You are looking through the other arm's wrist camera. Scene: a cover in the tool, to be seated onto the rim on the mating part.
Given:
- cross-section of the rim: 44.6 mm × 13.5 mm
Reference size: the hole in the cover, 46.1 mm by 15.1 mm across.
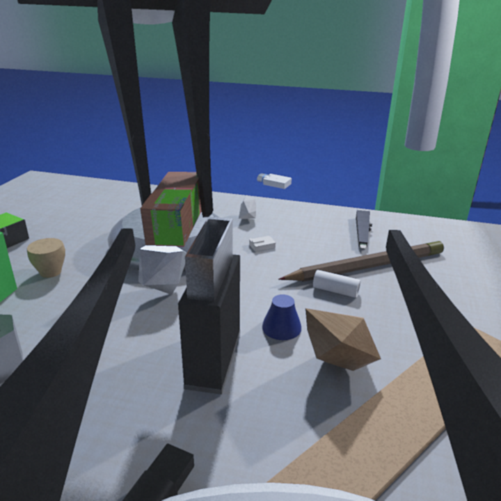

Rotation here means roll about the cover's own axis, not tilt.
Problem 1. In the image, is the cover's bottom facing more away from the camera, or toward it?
away
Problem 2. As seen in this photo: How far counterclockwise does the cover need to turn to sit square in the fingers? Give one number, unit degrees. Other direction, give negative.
24.7
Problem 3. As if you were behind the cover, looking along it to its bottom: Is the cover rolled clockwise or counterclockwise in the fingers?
clockwise
